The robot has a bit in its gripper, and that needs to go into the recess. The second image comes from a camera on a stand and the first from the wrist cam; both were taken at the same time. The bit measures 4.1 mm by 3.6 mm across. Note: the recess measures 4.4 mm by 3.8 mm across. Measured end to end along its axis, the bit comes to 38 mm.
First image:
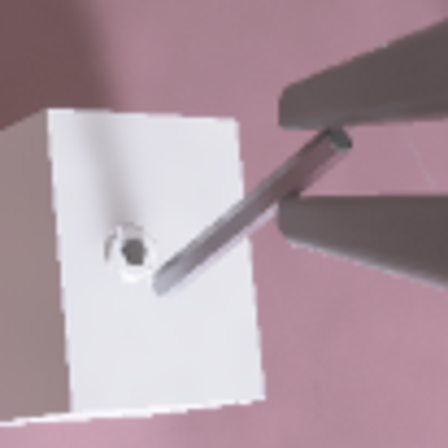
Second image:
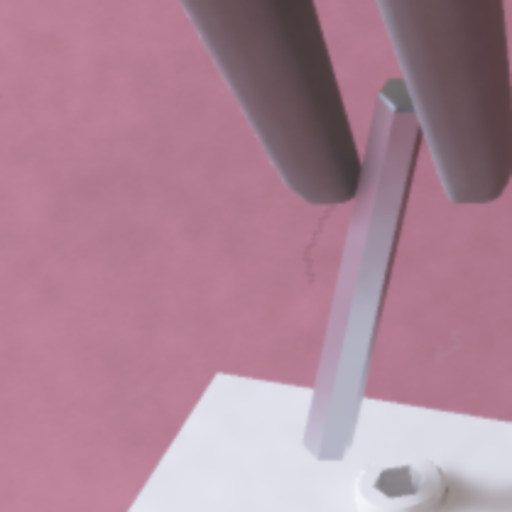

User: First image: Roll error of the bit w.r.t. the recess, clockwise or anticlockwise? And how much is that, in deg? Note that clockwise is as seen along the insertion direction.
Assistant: 0°

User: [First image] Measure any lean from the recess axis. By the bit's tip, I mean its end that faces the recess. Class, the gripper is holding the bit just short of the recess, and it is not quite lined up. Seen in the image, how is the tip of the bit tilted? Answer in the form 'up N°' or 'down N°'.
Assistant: down 17°

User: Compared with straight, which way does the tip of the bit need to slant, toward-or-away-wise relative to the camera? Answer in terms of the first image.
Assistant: Away from the camera
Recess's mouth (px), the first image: [134, 251]
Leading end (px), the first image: [161, 286]
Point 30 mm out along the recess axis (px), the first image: [274, 208]
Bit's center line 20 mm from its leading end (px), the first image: [248, 214]
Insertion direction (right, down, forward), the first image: [-0.51, 0.18, 0.84]
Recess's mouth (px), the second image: [399, 481]
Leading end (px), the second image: [326, 446]
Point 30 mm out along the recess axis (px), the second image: [355, 178]
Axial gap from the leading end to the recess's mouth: 3.6 mm
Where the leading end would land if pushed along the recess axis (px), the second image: [332, 481]
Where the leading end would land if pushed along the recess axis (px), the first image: [146, 290]
